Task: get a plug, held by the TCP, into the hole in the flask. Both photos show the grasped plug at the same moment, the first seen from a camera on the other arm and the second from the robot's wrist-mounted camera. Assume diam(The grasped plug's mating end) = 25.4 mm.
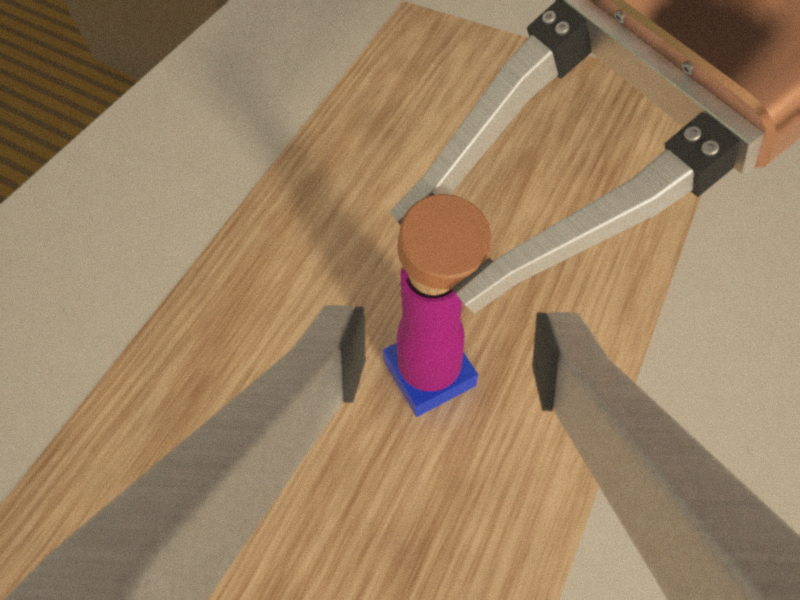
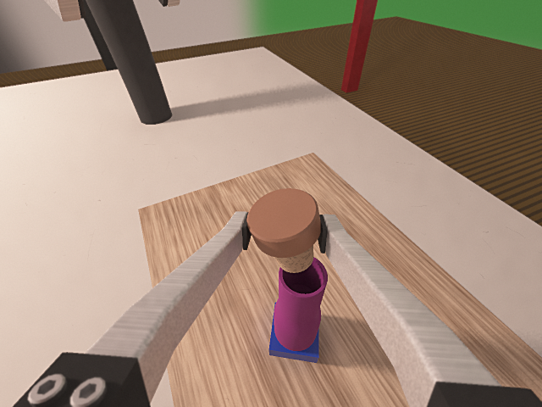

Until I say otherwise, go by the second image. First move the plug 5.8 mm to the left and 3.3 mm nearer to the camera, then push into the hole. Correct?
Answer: No. That move goes the wrong way. Swing the plug's rear end 13° to the right, pivoting on its bottom. Move the plug 5.8 mm to the right and 3.3 mm nearer to the camera. Then guide it straight in.
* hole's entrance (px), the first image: (432, 274)
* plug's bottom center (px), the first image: (432, 271)
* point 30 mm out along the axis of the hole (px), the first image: (434, 236)
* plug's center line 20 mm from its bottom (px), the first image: (439, 253)
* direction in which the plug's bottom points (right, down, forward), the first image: [-0.09, 0.33, 0.94]
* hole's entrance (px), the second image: (303, 274)
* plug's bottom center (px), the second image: (295, 256)
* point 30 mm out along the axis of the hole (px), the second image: (307, 245)
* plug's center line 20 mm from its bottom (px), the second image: (288, 235)
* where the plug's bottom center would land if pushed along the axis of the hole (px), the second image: (294, 268)
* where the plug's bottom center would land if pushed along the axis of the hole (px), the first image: (432, 287)
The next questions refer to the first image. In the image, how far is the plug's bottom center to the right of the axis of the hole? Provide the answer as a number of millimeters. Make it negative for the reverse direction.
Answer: 0.0
